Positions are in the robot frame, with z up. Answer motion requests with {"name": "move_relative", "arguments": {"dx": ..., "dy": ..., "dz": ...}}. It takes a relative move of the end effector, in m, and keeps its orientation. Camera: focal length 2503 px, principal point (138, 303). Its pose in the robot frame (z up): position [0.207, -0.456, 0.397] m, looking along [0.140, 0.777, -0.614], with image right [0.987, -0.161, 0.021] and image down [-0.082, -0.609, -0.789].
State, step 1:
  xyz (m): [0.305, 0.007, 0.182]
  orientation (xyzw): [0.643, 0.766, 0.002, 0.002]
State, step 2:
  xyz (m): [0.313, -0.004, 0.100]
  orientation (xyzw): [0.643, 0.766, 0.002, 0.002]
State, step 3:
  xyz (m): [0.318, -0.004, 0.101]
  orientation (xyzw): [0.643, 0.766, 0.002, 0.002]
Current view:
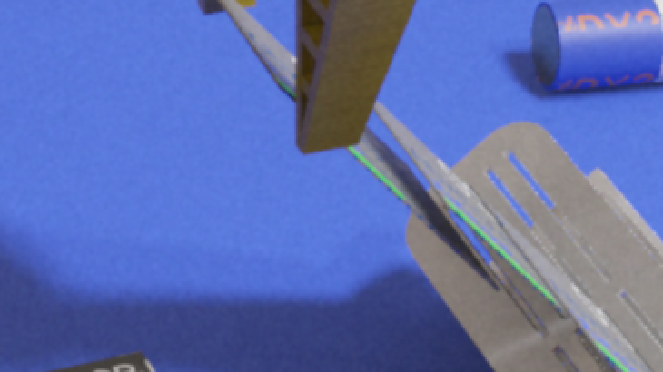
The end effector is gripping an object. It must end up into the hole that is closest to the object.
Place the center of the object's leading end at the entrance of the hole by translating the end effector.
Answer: {"name": "move_relative", "arguments": {"dx": 0.012, "dy": -0.001, "dz": -0.013}}
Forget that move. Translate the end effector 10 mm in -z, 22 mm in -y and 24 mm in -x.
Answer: {"name": "move_relative", "arguments": {"dx": -0.024, "dy": -0.022, "dz": -0.010}}
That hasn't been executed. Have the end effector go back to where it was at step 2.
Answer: {"name": "move_relative", "arguments": {"dx": -0.005, "dy": 0.000, "dz": -0.001}}
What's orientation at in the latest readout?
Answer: [0.643, 0.766, 0.002, 0.002]
